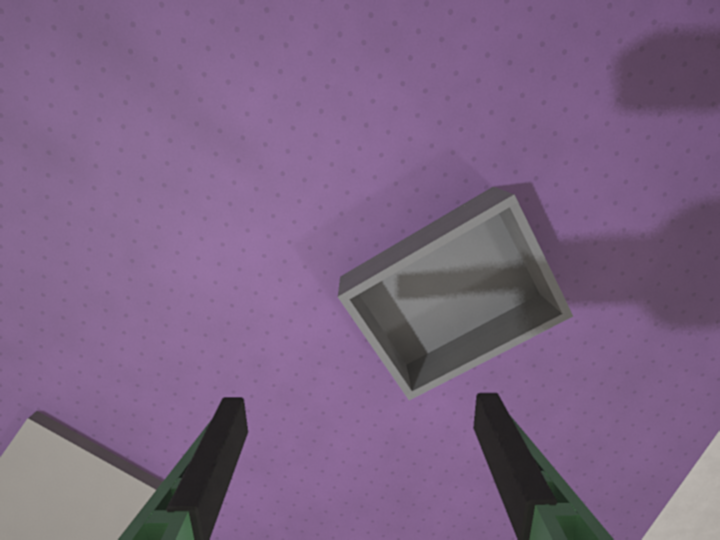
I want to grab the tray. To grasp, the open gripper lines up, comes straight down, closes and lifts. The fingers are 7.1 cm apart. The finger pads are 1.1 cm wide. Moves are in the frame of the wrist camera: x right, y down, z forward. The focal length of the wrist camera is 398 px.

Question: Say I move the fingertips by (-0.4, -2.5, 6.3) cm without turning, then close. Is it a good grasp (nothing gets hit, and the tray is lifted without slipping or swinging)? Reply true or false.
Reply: false

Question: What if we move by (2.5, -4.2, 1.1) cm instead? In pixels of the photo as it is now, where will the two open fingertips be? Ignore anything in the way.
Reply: (330, 278) and (538, 275)

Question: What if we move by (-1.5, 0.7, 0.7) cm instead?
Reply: (208, 429) and (423, 425)

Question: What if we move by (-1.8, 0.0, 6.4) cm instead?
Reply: (247, 365) and (397, 362)
